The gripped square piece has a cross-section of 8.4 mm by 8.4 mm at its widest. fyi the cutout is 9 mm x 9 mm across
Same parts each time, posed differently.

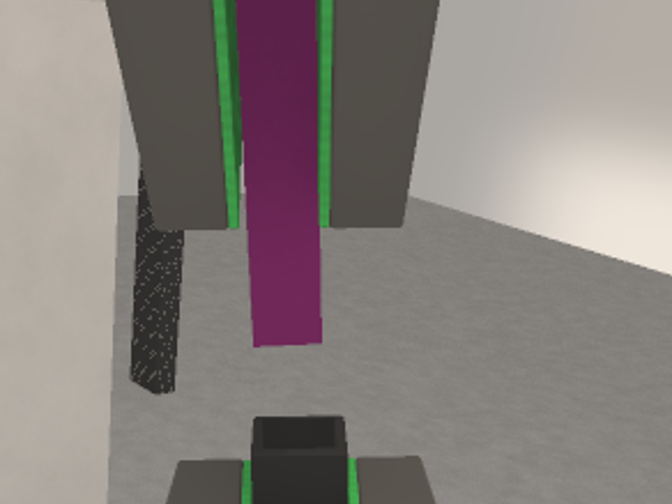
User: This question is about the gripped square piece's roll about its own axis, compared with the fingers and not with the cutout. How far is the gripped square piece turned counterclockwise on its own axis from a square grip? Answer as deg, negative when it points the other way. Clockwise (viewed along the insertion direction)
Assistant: 3
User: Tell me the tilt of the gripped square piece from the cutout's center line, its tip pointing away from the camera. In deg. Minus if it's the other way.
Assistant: 2
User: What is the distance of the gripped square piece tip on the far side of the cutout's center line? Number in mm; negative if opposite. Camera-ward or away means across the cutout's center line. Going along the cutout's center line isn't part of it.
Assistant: 11.4
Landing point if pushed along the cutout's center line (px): (287, 398)

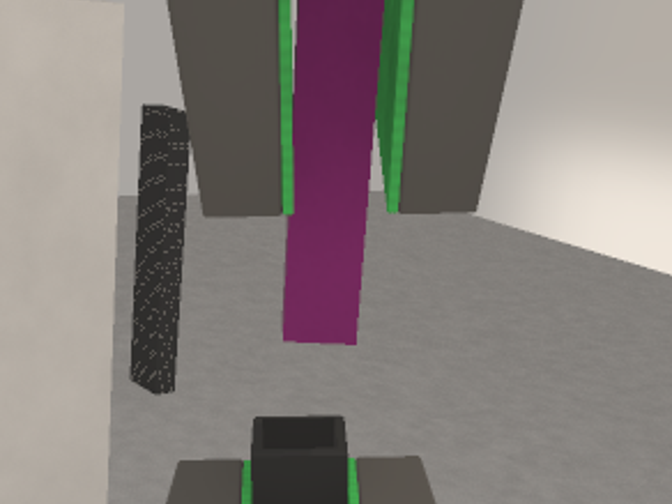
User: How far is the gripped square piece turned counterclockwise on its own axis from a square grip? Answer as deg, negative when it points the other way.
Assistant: 0
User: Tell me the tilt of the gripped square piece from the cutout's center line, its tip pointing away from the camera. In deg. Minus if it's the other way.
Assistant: 0
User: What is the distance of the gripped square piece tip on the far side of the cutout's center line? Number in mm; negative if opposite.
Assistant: 2.5
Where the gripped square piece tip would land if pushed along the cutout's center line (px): (318, 424)

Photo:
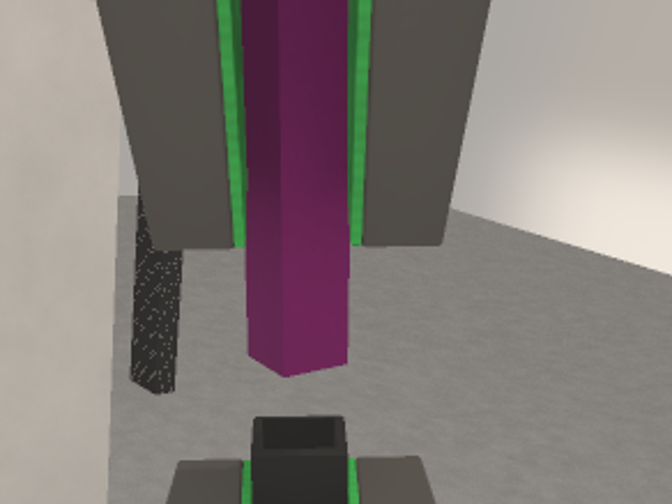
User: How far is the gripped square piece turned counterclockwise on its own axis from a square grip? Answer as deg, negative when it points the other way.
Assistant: 30
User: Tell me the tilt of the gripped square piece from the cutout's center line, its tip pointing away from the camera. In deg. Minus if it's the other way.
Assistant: 0
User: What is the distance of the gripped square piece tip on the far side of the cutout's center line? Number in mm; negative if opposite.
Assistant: -1.5
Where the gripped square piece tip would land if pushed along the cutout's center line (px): (298, 438)

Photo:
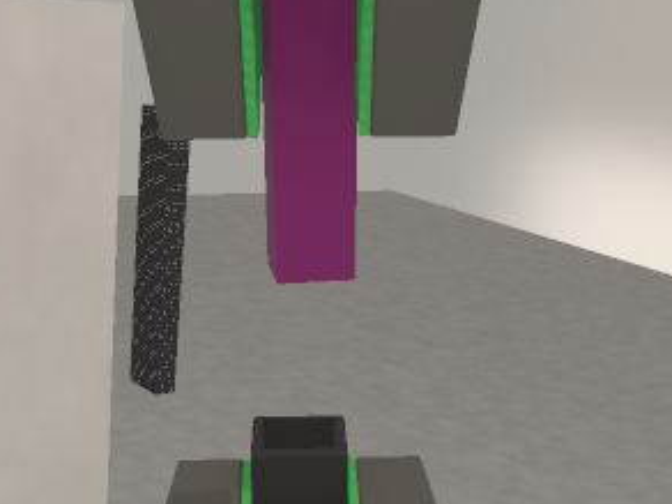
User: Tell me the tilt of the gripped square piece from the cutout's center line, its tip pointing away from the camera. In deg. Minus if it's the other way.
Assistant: 0
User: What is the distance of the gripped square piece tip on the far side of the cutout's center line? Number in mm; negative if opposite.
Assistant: -3.1
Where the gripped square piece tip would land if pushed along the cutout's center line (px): (312, 443)

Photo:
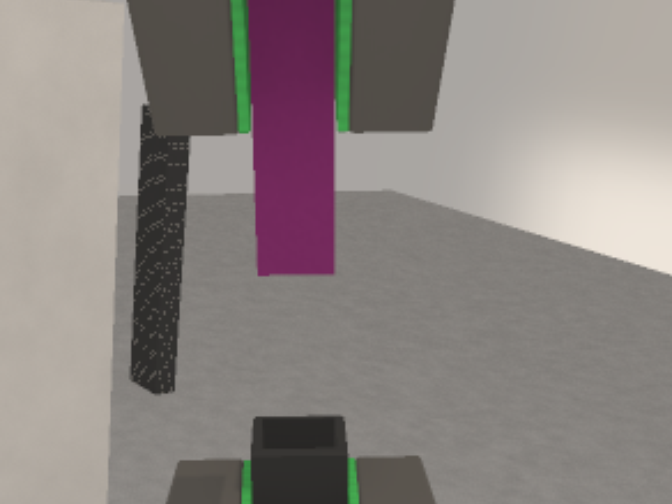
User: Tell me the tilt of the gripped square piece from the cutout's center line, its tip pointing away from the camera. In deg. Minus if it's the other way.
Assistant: 0
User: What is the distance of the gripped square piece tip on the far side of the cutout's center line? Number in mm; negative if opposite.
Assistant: 0.0
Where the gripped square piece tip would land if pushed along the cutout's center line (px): (298, 433)

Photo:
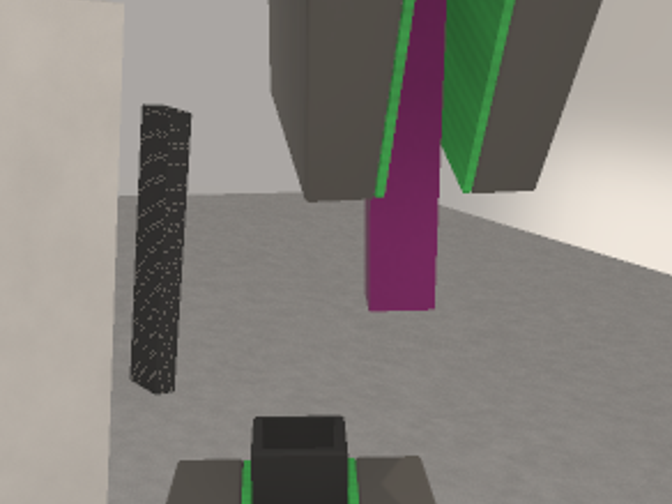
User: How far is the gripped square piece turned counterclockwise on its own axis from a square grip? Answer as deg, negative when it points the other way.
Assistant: -11
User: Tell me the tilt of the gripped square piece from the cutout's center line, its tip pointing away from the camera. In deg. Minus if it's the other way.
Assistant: 0
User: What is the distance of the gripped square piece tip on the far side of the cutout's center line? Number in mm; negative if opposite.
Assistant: 20.0
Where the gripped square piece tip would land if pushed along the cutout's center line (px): (396, 374)

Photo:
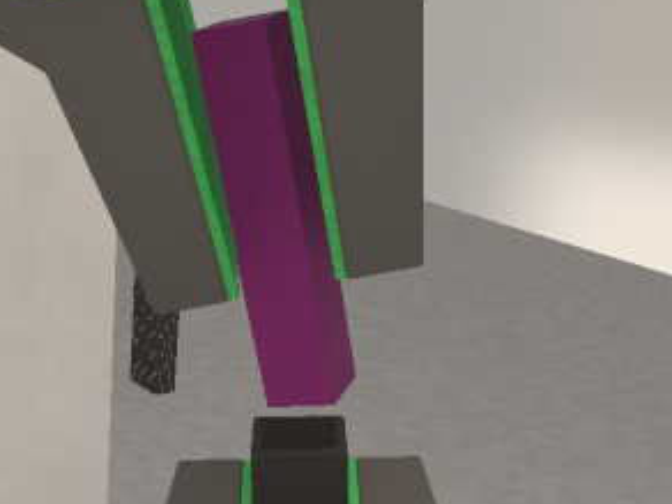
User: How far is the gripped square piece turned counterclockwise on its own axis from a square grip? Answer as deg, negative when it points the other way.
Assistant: -20
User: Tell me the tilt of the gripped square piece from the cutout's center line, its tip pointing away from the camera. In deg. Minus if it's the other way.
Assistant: 0
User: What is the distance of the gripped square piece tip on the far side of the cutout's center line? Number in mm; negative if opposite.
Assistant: 0.8
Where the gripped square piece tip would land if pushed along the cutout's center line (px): (312, 430)

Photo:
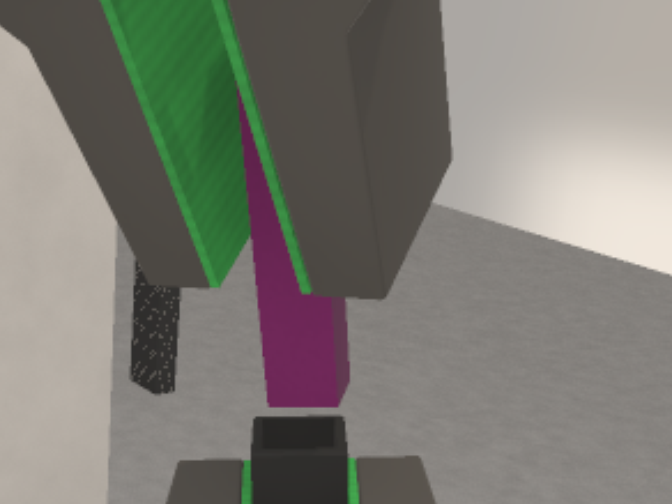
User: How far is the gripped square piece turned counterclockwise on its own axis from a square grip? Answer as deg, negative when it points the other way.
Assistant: 13
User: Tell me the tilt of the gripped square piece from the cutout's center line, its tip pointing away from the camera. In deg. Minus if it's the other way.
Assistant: 0
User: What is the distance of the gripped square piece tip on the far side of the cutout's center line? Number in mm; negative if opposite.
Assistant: 1.2
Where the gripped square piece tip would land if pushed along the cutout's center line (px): (310, 429)
